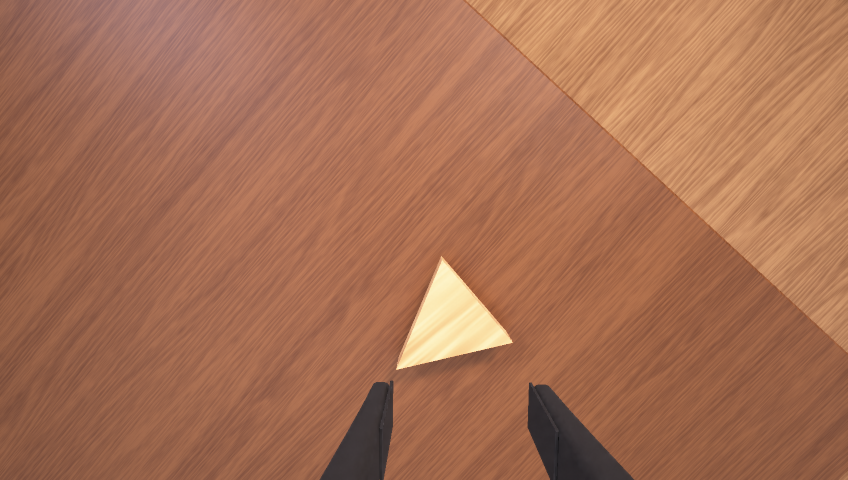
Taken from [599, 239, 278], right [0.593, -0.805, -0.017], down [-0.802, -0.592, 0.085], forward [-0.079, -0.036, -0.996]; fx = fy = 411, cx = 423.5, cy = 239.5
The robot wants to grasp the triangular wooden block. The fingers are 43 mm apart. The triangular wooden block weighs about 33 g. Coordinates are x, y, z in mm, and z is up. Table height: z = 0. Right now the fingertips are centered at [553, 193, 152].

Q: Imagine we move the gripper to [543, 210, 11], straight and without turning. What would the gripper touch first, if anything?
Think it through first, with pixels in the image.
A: Path of the gripper's tip: [460, 403] to [416, 299]
Height above the table: 152 mm to 11 mm
After 130 mm, a finger hits the triangular wooden block at [453, 316].
Answer: The triangular wooden block
